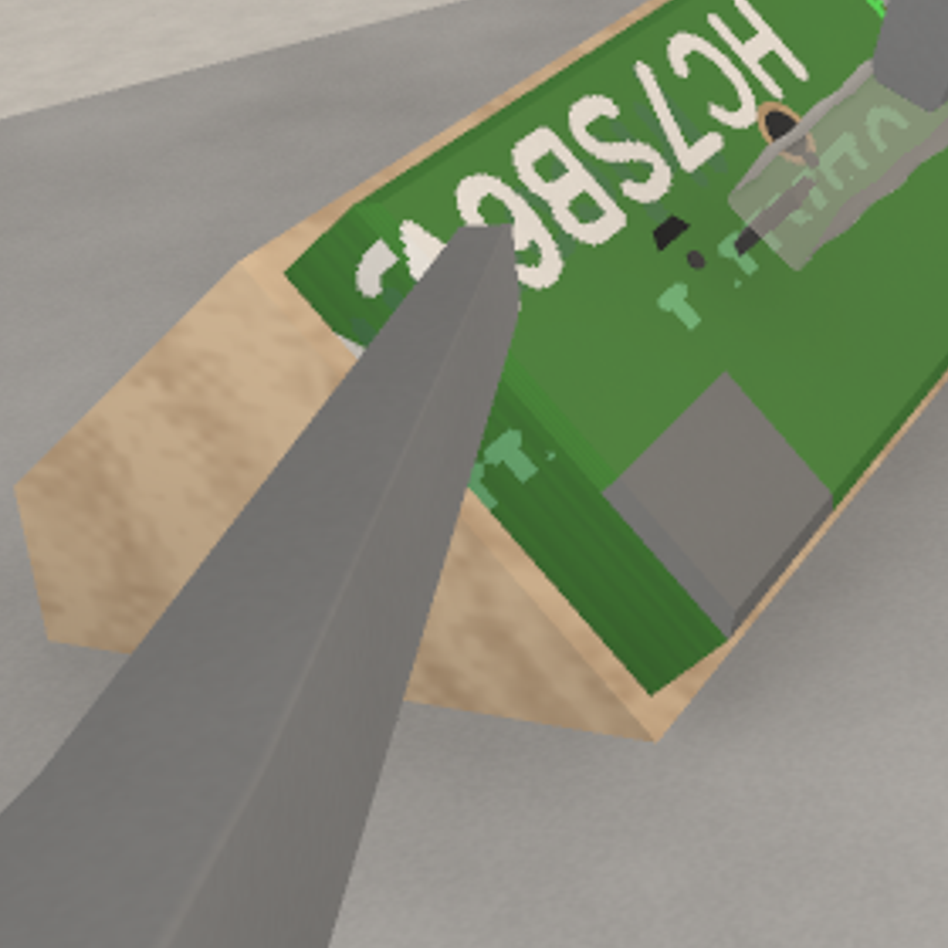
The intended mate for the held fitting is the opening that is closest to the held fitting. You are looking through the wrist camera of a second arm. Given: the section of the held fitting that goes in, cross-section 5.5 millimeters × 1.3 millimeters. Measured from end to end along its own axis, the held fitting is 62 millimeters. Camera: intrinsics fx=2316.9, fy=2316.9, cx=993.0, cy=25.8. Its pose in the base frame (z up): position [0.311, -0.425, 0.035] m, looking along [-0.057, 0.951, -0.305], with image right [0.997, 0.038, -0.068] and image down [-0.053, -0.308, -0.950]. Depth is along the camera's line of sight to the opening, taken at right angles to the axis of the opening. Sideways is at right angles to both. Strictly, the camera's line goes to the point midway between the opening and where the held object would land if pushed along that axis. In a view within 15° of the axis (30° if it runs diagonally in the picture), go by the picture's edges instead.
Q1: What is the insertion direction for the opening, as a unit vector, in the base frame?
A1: [-0.73, 0.23, -0.64]
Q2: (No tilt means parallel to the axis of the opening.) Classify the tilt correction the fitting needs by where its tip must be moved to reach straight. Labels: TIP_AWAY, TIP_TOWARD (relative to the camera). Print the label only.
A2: TIP_AWAY
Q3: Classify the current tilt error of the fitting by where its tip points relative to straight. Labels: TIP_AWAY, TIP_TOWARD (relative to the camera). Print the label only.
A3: TIP_TOWARD
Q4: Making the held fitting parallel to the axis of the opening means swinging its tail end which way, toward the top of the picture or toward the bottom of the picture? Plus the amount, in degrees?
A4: 0 degrees
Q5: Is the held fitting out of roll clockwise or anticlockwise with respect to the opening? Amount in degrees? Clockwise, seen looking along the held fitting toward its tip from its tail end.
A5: anticlockwise, 7 degrees
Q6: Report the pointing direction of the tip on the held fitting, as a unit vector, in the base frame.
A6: [-0.75, 0.18, -0.64]
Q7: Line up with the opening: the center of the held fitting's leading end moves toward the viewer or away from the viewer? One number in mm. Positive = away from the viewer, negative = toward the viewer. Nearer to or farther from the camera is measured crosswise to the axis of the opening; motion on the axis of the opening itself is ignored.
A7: -5
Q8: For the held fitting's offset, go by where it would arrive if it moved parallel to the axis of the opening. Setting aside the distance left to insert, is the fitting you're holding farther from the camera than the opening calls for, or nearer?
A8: Farther
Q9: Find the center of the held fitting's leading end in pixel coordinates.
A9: [743, 240]
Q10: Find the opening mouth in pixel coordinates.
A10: [668, 231]
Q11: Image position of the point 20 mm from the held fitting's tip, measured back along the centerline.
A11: [881, 122]
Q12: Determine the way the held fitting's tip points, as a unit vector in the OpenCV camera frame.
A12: [-0.69, 0.59, 0.41]
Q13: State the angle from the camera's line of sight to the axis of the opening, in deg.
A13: 53 degrees
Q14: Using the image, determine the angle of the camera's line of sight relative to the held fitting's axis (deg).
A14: 58 degrees
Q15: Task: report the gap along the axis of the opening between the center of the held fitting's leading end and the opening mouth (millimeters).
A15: 2 mm
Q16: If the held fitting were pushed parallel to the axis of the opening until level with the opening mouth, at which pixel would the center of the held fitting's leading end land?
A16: [728, 252]
